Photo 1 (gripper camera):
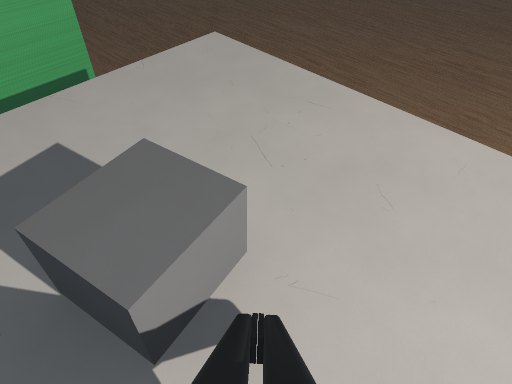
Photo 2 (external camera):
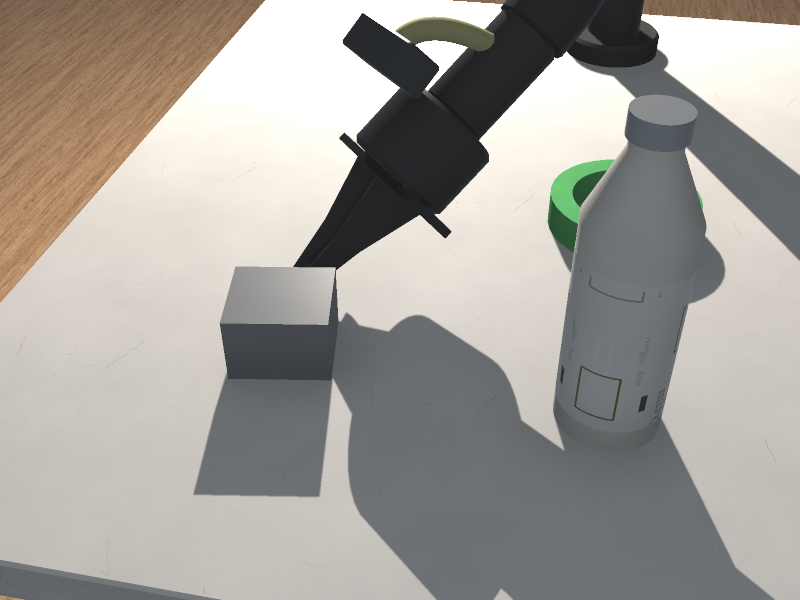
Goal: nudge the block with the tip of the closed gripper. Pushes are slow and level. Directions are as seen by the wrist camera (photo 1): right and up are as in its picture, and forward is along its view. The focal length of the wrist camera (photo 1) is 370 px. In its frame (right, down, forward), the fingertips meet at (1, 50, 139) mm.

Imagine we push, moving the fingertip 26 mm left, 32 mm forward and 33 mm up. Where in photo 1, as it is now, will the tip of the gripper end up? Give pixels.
(201, 229)

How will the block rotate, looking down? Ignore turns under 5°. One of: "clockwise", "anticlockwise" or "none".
anticlockwise

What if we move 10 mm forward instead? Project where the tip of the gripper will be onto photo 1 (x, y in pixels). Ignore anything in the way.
(257, 316)
